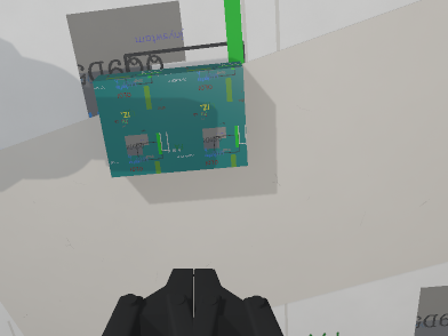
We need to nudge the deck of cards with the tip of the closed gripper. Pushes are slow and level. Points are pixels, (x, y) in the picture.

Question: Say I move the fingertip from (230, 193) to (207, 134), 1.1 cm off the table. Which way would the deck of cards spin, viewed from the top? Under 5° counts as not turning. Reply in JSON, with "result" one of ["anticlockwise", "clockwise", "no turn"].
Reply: {"result": "anticlockwise"}

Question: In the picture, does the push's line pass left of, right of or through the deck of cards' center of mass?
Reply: Right of it

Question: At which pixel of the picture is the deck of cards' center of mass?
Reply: (174, 121)

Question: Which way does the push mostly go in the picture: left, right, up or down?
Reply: up
